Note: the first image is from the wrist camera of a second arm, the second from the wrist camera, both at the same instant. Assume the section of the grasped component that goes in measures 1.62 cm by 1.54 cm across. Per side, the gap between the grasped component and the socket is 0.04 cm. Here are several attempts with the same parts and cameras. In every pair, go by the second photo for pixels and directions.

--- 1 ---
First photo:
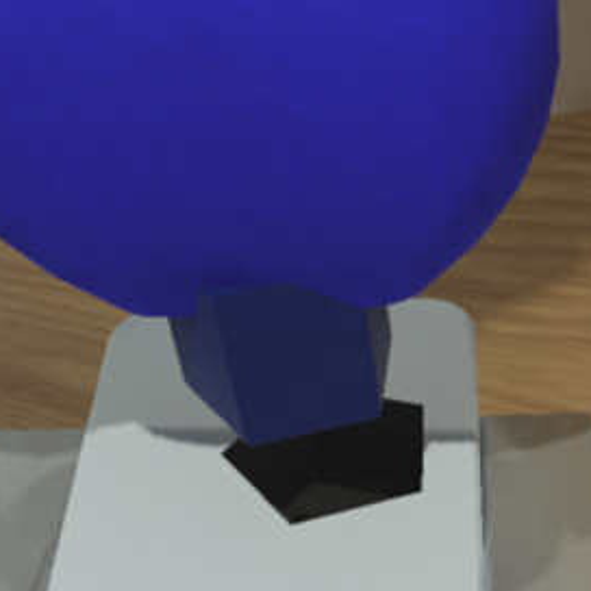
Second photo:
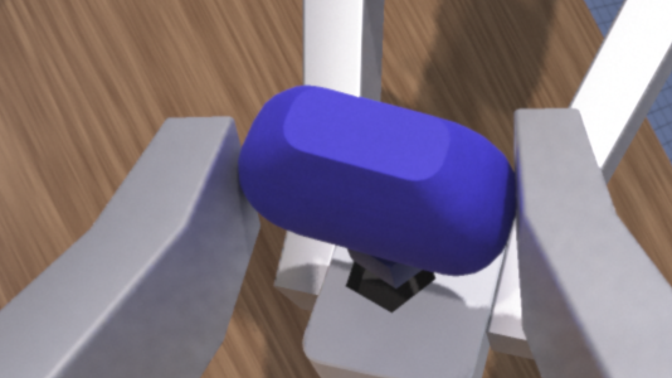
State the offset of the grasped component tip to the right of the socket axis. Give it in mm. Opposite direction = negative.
+2

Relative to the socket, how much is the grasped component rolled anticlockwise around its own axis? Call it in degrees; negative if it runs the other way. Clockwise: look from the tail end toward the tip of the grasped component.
-3

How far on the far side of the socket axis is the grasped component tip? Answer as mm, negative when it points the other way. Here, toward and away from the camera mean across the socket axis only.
0
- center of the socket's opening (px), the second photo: [390, 269]
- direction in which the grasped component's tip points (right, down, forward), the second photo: [-0.05, 0.38, 0.92]

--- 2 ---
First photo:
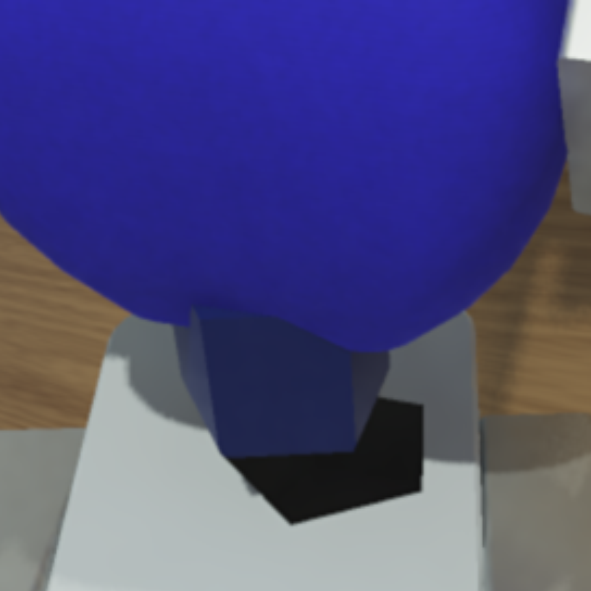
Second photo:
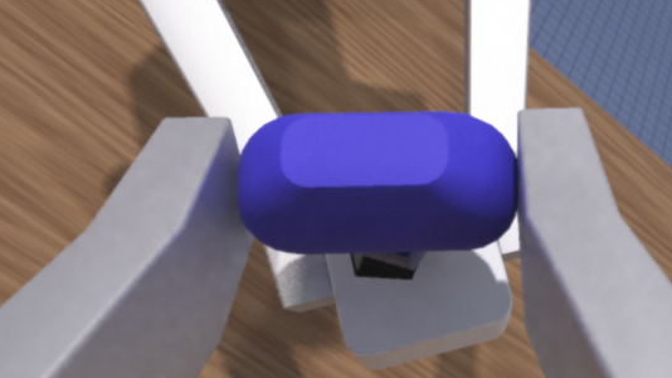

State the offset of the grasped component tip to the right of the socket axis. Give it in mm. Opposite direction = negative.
+3

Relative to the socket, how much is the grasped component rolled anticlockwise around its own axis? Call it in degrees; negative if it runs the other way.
-13

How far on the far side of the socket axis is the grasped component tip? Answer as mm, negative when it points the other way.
0
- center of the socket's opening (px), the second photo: [387, 241]
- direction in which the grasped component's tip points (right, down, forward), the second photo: [-0.04, 0.25, 0.97]
